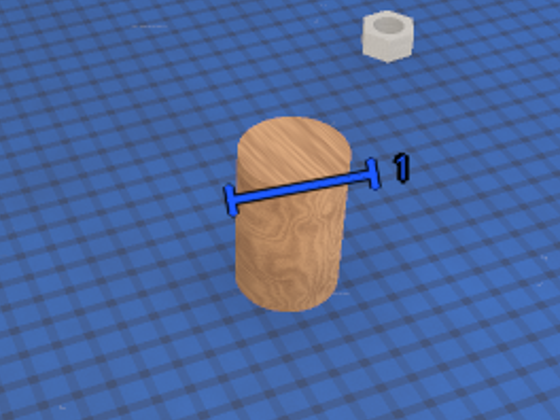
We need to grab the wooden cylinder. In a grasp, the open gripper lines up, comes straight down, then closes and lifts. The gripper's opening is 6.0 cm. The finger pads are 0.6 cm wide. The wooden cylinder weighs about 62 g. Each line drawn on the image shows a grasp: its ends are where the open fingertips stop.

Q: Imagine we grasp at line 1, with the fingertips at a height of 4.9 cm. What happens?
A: It's held firmly, and lifts cleanly.
